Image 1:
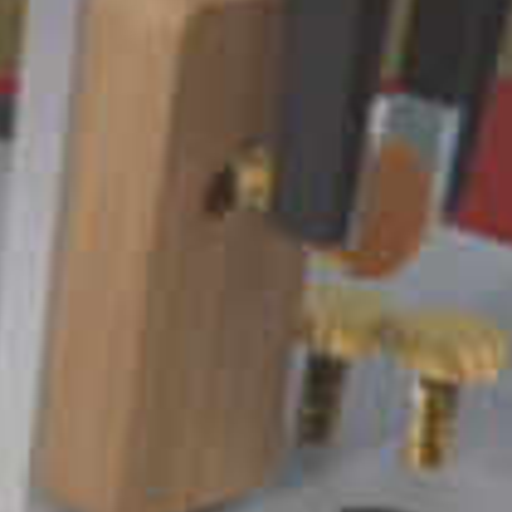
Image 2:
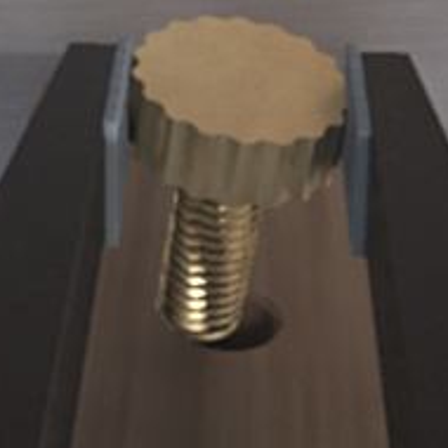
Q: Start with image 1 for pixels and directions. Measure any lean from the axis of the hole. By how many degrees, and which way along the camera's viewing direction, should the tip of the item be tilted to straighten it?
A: 10° toward the camera
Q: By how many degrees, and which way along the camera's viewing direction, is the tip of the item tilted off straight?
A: 10° away from the camera
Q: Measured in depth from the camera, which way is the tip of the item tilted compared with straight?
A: Away from the camera
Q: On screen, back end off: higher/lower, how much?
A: Higher, 4°
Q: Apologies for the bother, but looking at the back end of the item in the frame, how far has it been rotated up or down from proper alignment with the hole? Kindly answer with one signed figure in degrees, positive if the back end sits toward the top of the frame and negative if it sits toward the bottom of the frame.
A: +4°
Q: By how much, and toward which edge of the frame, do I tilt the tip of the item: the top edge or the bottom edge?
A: 4° toward the top edge
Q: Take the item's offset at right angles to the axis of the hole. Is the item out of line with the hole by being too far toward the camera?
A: No
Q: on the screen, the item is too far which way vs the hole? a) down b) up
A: b
